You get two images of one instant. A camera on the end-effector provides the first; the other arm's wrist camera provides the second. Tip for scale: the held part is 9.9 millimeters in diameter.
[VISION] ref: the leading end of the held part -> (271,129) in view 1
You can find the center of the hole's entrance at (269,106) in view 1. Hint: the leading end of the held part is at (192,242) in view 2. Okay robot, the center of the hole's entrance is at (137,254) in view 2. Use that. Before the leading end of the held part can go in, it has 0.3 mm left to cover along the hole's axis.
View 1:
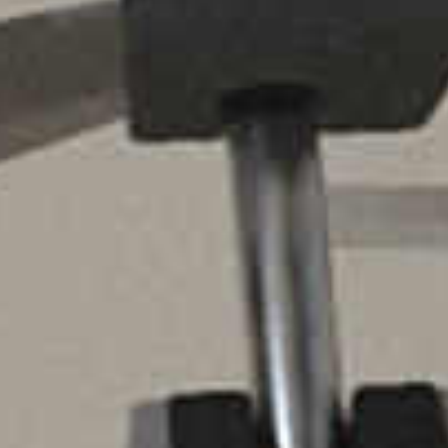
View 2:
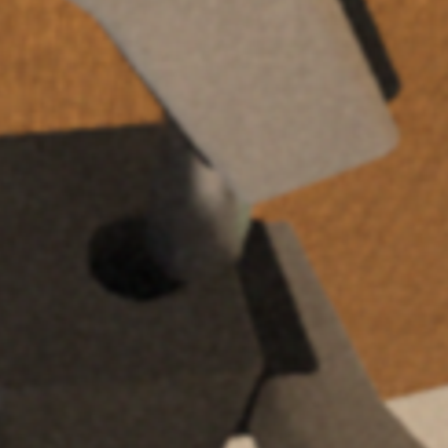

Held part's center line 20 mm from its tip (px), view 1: (287,308)
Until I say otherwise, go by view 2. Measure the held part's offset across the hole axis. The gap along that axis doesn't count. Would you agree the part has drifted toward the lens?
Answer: No
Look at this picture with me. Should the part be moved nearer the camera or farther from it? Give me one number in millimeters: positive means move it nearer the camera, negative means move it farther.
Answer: +3.0 mm
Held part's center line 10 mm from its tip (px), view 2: (203,184)
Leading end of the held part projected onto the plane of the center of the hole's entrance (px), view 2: (191,243)
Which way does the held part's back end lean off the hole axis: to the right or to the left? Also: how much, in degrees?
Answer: 2° left
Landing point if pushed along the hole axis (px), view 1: (271,126)
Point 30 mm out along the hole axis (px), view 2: (178,53)
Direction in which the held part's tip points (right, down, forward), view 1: [-0.05, -0.97, 0.24]
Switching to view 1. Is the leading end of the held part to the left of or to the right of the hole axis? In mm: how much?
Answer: 0.0 mm
